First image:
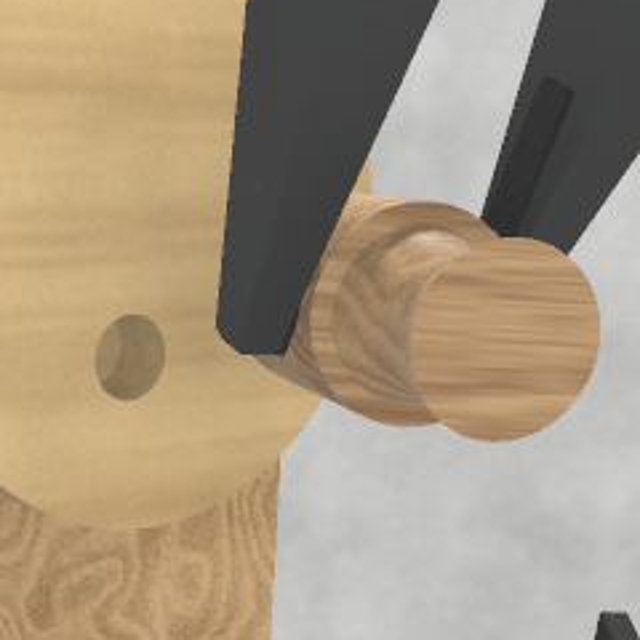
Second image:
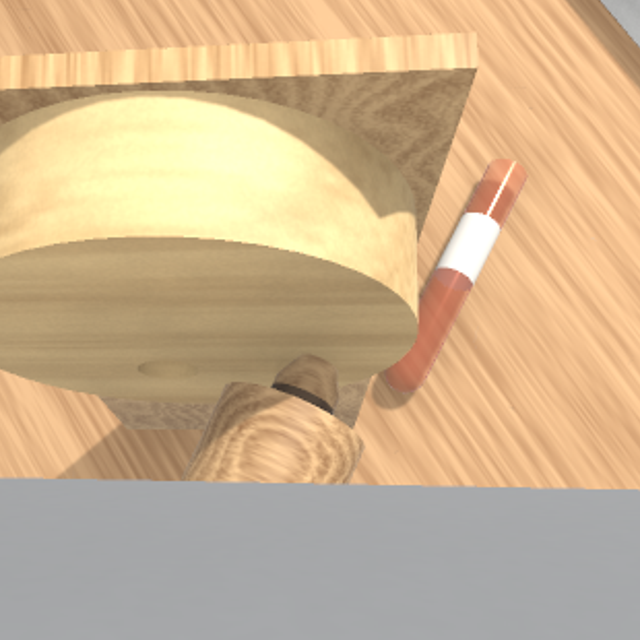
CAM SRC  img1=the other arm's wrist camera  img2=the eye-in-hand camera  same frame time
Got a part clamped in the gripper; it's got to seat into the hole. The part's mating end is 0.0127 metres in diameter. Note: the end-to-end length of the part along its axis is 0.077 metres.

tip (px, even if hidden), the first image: [298, 282]
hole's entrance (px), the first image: [130, 357]
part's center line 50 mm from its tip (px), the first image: [416, 316]
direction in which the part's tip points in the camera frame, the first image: [-0.19, -0.29, 0.94]
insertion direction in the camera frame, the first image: [-0.56, -0.27, 0.78]
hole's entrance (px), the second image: [168, 370]
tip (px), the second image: [318, 364]
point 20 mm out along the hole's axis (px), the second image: [165, 465]
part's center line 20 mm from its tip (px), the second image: [275, 458]
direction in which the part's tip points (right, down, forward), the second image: [0.42, -0.90, 0.14]
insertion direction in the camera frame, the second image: [0.03, -0.99, 0.17]
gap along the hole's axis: 2.1 mm
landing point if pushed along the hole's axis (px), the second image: [318, 353]
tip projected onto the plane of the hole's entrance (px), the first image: [289, 281]
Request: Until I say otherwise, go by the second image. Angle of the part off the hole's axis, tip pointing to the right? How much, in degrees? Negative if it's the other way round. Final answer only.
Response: 23
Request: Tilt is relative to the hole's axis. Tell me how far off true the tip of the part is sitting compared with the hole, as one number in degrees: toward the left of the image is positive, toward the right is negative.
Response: -23°
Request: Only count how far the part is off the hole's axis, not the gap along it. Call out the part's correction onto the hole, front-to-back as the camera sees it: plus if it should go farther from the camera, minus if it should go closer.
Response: +11.8 mm
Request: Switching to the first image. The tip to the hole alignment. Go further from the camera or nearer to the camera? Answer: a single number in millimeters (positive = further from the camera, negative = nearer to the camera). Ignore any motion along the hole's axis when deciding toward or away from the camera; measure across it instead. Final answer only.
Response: -27.6
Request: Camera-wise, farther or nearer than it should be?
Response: Farther
